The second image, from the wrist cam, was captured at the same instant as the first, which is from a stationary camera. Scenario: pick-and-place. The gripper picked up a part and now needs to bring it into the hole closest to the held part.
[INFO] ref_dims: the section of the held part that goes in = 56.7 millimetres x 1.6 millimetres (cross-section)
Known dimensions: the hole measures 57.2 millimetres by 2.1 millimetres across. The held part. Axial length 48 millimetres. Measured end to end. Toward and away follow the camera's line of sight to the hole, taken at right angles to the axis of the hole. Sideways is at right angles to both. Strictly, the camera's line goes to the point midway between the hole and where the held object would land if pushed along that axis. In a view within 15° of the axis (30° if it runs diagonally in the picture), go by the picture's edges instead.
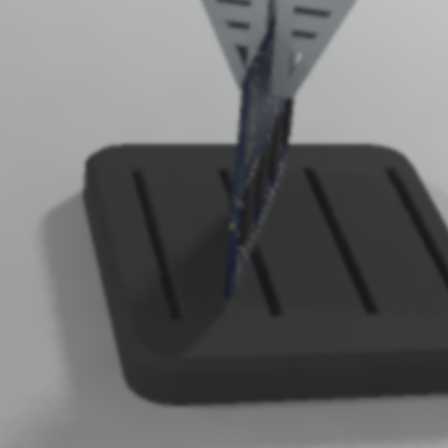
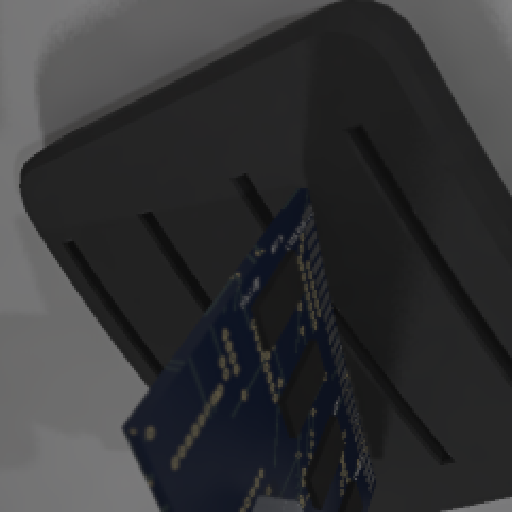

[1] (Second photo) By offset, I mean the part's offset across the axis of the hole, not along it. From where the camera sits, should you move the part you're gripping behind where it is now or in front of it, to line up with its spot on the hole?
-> In front
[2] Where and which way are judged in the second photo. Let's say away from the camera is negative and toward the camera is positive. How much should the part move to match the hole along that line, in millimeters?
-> +2.7 mm
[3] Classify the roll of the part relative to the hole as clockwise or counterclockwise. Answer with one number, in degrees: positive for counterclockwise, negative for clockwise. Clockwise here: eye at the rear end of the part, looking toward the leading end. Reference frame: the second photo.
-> -23
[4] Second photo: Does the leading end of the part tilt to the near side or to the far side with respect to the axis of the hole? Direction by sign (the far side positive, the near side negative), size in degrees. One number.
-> 1
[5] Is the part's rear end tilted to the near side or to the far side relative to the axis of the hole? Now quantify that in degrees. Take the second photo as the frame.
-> 1 degree to the near side
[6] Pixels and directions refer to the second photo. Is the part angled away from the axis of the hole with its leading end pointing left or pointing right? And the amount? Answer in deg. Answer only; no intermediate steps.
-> 1 degree left
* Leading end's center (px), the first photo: [257, 226]
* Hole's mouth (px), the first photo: [248, 237]
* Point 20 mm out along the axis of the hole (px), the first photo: [259, 153]
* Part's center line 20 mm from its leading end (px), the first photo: [265, 142]
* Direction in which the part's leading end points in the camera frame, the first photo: [-0.11, 0.88, 0.47]
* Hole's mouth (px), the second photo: [347, 337]
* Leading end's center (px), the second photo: [338, 355]
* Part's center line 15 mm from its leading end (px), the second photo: [309, 422]
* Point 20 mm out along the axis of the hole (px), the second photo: [303, 428]
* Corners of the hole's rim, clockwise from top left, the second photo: [234, 181], [246, 177], [451, 459], [439, 461]
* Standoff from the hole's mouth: 1.6 mm
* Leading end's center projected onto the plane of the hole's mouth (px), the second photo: [342, 348]
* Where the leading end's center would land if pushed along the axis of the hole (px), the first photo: [256, 233]
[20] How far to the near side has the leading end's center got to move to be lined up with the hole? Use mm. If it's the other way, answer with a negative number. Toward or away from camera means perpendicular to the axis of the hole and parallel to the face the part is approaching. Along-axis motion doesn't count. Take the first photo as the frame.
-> 2.2
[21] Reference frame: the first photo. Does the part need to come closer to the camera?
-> Yes.
